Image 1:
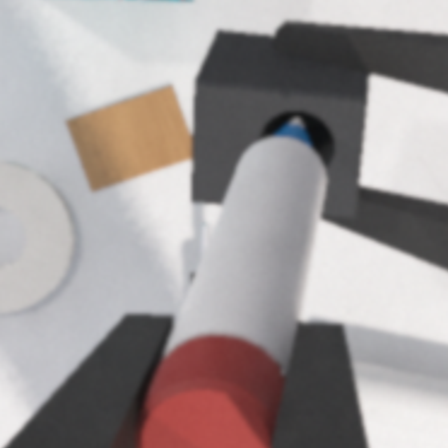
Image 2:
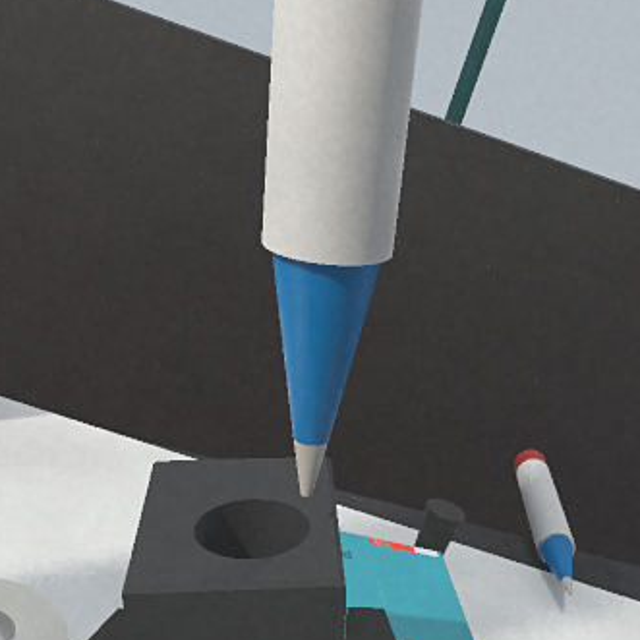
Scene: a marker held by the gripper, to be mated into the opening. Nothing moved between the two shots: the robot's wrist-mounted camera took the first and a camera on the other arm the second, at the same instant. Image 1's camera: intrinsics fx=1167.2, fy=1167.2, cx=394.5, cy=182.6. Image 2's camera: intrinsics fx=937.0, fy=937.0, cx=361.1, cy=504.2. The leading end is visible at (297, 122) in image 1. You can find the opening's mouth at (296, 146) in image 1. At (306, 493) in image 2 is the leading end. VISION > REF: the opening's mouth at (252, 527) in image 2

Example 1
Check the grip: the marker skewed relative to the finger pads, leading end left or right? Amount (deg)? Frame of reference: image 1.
0.0°

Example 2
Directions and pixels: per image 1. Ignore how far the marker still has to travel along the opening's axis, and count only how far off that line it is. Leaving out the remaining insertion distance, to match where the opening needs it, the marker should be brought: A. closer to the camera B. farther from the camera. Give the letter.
B

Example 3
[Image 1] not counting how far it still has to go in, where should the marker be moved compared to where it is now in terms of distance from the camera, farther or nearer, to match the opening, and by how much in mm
farther, 9 mm

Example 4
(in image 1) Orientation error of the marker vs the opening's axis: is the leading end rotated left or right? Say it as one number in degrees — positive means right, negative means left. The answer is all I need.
1.1
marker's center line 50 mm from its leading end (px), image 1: (275, 200)
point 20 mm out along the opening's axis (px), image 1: (289, 182)
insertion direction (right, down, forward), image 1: [0.01, -0.43, 0.90]
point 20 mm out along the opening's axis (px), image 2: (246, 411)
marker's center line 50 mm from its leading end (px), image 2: (335, 157)
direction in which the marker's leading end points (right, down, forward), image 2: [-0.10, 0.87, 0.48]
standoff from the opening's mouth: 6 mm
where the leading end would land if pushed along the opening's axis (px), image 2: (306, 525)
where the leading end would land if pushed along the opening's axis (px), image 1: (299, 112)
